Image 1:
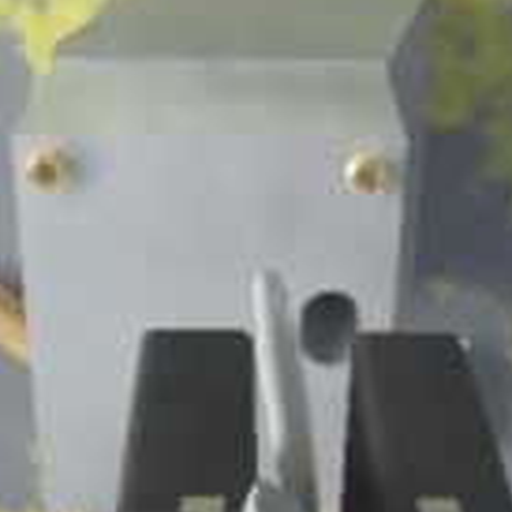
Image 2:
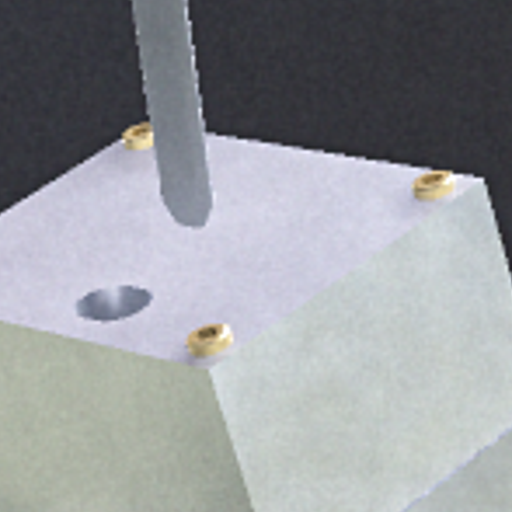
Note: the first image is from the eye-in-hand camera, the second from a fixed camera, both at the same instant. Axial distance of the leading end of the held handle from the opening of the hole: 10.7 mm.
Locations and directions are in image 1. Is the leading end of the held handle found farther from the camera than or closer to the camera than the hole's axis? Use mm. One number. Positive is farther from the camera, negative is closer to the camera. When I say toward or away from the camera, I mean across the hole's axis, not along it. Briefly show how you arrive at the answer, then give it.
Image 1: leading end at [272, 290], hole at [330, 329]
Image 2: leading end at [191, 221], hole at [112, 303]
Let g be the gap along the axis, d the offset away from image 1's camera, and s the offset to the right in image 1
s ≈ -8.7 mm
In image 1 it looks -6.6 mm out along the axis: 0.48 g + 0.87 d + 0.04 s = -6.6
In image 2 it looks 7.9 mm out along the axis: 0.91 g + 0.32 d - 0.25 s = 7.9
Solving: g = 10.9 mm, d = -13.2 mm
Final answer: -13.2
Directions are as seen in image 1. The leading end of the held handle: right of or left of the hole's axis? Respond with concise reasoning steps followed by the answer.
Leading end at [272, 290], hole at [330, 329]
Gap along the axis ≈ 10.7 mm
Pushed straight in, it lands at [272, 260]
Its miss has a component of 54.2 px left
Scale that way ≈ 6.21 px/mm
Offset = 54.2 / 6.21 = 8.7 mm
Final answer: Left
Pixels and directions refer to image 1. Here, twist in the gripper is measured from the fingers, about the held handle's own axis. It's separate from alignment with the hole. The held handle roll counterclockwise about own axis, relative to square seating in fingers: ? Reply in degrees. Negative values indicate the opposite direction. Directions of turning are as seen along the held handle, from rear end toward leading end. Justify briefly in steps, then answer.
Across its leading end, its midline runs from [264, 293] to [280, 288]
Square in the fingers, that would run from [263, 290] to [280, 290]
So it's rolled about 20° counterclockwise
Final answer: 20
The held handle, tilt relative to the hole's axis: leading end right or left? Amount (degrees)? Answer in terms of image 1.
Left, 2 degrees
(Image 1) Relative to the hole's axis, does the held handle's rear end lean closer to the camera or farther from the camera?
Closer
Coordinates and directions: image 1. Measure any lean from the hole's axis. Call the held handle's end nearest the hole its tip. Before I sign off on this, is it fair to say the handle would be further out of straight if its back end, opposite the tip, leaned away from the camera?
No
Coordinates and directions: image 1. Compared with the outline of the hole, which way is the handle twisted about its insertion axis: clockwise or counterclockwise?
It's twisted counterclockwise.
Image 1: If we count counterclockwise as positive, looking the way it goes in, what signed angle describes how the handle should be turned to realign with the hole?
-20°
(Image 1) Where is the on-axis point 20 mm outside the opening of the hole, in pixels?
[336, 393]
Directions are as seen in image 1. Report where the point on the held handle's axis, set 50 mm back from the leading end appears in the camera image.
[285, 387]
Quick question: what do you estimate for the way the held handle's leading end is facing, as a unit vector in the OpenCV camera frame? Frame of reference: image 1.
[0.00, -0.36, 0.93]
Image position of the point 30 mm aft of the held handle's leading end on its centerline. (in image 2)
[166, 54]
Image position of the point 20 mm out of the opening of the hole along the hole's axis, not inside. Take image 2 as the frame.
[74, 187]
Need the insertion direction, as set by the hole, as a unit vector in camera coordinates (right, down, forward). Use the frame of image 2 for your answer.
[0.25, 0.90, 0.36]
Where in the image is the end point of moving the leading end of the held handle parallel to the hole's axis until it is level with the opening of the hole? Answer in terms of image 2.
[210, 283]
